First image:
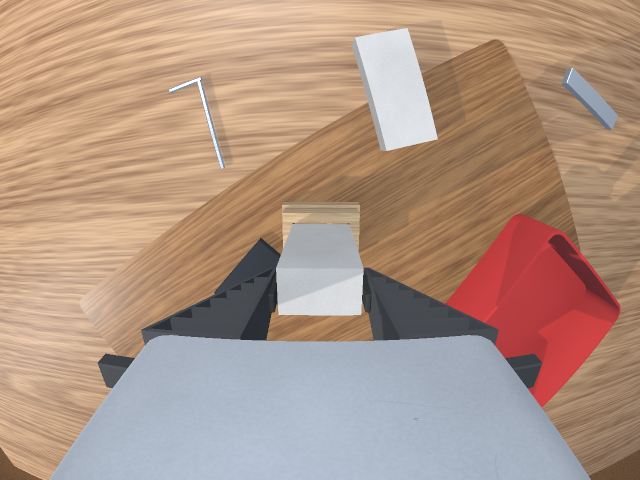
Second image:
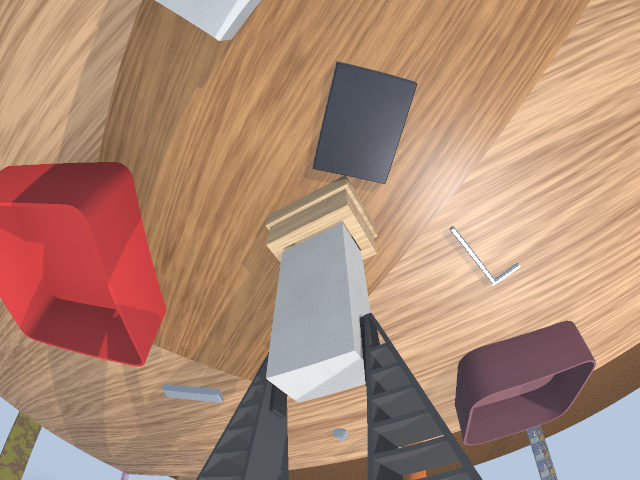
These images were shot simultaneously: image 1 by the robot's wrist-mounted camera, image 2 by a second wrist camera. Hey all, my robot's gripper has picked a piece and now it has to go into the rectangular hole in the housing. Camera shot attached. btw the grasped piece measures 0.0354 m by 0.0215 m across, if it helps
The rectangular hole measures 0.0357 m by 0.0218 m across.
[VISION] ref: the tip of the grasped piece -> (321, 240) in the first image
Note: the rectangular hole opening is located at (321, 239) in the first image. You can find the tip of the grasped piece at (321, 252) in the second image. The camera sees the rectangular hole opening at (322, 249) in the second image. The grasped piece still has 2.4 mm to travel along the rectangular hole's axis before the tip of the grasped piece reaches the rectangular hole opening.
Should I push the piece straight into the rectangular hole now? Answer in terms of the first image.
Yes. It's lined up and straight, so guide it straight in.
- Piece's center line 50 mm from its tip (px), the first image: (320, 269)
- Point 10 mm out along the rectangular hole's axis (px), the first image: (321, 244)
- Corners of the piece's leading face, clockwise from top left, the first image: (292, 224), (349, 224), (348, 257), (293, 256)
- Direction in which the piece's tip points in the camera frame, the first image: [0.01, -0.28, 0.96]
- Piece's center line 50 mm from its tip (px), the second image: (322, 325)
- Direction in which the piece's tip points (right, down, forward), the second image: [0.00, -0.57, 0.82]
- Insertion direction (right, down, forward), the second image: [0.01, -0.58, 0.82]
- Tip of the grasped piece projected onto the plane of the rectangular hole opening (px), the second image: (321, 249)
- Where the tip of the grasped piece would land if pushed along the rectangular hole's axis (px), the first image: (321, 239)
